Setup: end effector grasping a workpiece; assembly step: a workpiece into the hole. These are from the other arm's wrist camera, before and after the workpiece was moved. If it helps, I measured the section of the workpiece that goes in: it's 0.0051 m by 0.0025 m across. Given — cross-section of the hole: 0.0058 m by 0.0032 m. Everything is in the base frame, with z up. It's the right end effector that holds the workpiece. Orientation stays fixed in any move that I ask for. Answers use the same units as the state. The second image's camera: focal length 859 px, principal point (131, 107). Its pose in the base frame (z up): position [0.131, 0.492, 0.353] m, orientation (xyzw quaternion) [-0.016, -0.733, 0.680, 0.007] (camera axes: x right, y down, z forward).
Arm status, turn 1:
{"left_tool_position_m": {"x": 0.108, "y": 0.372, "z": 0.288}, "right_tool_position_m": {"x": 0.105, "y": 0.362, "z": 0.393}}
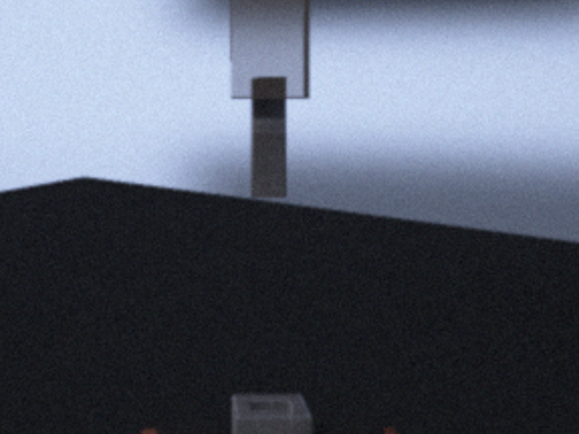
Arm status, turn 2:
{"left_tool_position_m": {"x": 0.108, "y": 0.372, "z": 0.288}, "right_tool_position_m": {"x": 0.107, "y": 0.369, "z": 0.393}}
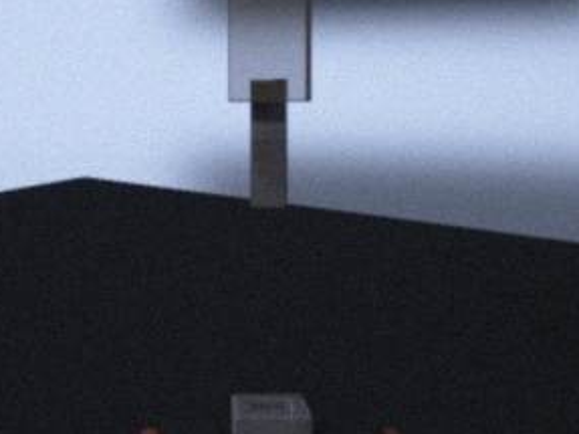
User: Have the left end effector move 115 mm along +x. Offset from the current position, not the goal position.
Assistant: {"x": 0.115, "y": 0.000, "z": 0.000}
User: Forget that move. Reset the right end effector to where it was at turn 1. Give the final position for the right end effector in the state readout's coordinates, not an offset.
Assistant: {"x": 0.105, "y": 0.362, "z": 0.393}
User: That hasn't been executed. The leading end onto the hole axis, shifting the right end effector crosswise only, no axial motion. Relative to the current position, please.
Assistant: {"x": 0.000, "y": 0.002, "z": 0.000}
